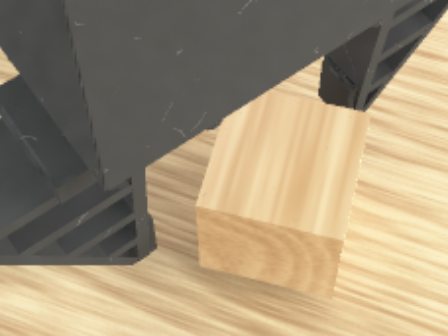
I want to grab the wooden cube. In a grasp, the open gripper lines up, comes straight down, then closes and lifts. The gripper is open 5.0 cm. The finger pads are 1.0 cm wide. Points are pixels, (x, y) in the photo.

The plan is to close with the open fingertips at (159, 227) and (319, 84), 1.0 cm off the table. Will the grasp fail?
Yes
